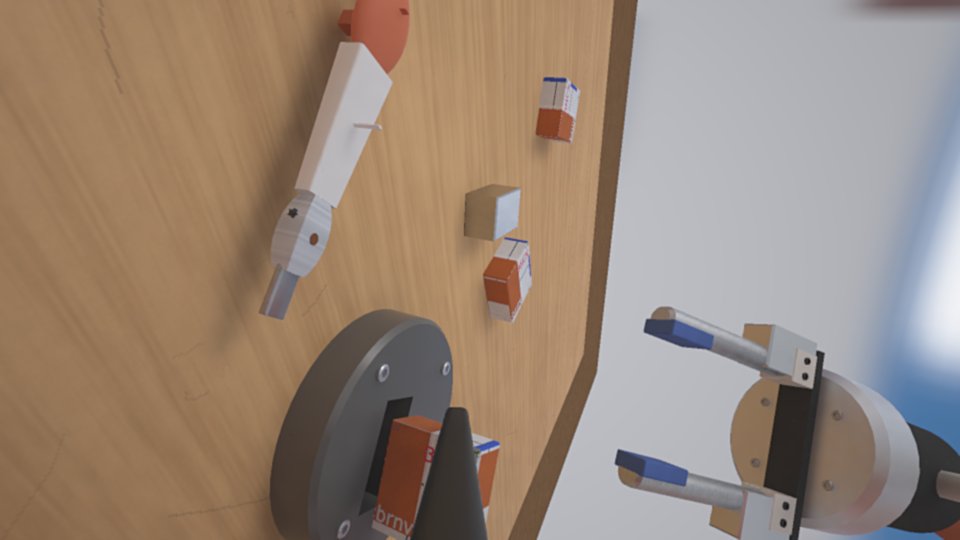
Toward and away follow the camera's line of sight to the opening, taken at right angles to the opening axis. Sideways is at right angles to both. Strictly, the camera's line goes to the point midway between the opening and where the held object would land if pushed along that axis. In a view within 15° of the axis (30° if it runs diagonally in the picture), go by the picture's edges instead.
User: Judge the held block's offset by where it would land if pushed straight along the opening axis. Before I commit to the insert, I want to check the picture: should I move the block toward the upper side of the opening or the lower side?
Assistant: Move it toward the upper side in the picture.

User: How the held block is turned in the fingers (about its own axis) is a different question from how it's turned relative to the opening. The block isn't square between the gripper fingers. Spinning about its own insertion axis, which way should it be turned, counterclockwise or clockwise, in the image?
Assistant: counterclockwise

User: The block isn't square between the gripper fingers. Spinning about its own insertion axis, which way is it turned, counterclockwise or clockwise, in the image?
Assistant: clockwise

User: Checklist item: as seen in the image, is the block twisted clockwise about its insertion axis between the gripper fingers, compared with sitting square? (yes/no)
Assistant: Yes

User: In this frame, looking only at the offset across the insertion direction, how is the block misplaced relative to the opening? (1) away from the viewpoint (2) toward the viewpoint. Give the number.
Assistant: 2

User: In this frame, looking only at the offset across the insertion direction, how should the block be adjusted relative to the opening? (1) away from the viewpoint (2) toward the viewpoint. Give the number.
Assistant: 1

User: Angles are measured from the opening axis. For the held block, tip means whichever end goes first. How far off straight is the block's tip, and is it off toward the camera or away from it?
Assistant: 7°, away from the camera

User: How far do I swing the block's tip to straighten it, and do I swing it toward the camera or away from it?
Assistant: 7°, toward the camera
